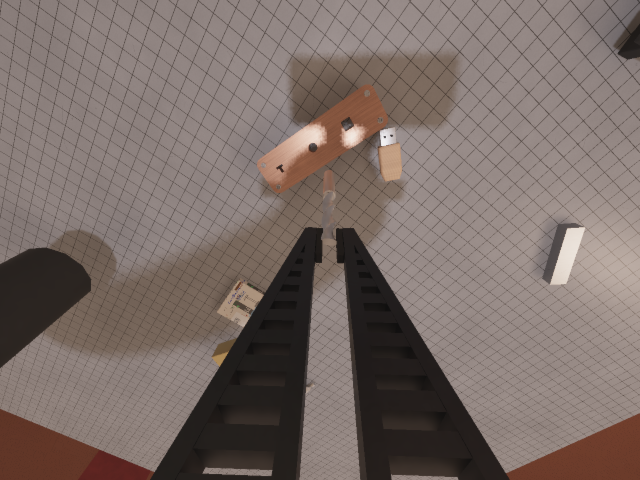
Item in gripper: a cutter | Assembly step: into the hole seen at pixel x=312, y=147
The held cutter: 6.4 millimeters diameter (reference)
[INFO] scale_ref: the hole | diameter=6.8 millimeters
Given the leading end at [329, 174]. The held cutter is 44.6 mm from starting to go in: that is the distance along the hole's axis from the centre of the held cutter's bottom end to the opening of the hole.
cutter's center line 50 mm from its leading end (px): [329, 210]
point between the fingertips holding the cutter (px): [329, 232]
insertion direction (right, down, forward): [0.06, -0.41, 0.91]
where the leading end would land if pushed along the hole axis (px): [330, 164]
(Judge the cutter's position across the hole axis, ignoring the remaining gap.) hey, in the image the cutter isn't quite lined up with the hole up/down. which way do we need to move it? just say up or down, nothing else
up
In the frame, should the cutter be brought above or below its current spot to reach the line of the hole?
Above
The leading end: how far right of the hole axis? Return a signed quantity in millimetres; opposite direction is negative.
13.8
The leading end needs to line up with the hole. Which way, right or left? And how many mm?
left, 13.8 mm
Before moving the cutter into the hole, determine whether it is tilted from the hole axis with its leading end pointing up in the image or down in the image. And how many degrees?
up, 8°
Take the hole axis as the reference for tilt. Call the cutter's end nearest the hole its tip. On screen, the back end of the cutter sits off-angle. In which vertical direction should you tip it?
Up
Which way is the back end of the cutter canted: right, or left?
It's canted right.
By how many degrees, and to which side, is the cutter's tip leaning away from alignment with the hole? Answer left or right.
2 degrees, left
